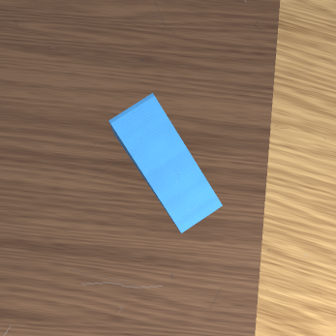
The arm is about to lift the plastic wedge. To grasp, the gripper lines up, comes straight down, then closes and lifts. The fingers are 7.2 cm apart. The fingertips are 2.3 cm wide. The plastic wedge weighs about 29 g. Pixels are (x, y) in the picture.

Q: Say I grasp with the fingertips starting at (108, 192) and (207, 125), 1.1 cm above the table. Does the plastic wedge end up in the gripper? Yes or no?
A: Yes
